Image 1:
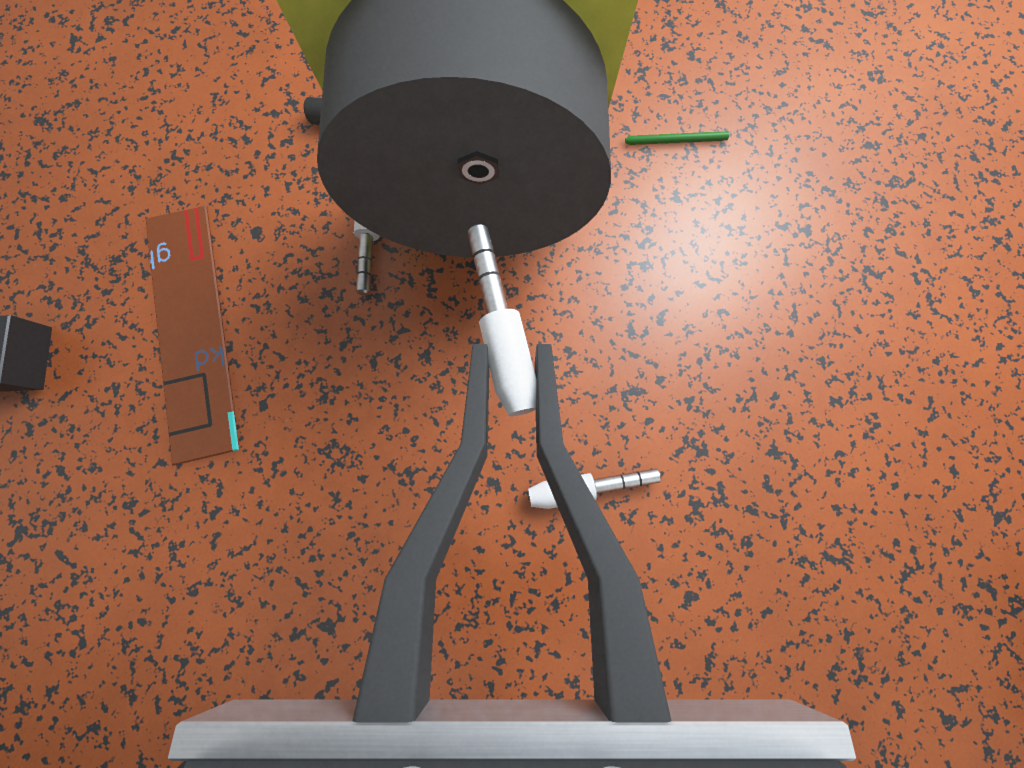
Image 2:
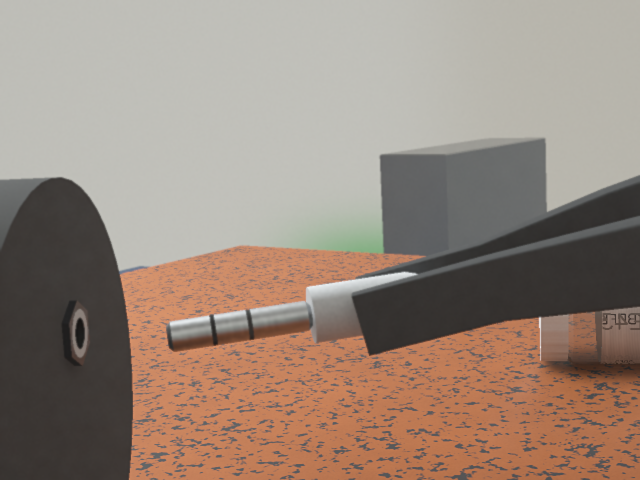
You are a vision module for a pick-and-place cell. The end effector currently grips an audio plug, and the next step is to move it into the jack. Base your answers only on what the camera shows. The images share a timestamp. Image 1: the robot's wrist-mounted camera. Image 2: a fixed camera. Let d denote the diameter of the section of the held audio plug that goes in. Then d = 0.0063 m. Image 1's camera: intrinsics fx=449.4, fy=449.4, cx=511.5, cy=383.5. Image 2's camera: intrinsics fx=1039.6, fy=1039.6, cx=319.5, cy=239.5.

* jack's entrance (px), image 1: (478,171)
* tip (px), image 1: (477,228)
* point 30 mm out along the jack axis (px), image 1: (477,262)
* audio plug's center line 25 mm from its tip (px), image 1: (495,302)
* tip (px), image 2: (167,337)
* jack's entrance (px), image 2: (79,333)
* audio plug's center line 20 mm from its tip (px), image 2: (263,322)
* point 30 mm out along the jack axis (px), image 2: (223,329)
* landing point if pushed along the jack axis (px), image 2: (80,340)
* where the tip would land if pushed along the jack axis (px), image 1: (477,174)
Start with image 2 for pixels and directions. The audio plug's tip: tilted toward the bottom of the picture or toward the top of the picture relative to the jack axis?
down
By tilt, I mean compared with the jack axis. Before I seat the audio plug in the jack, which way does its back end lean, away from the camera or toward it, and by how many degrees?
Away from the camera, by 12.1 degrees.
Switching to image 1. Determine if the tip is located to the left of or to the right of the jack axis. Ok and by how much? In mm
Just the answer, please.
0 mm
